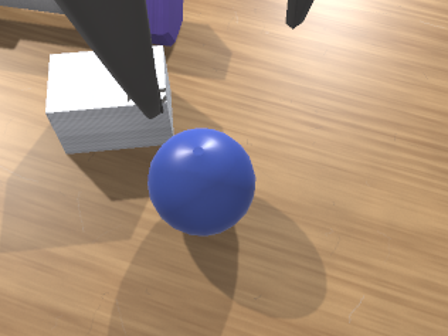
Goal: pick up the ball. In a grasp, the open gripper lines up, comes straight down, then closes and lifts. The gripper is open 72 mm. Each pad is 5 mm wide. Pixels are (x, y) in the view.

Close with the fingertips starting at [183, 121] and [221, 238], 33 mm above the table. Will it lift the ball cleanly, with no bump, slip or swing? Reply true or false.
true
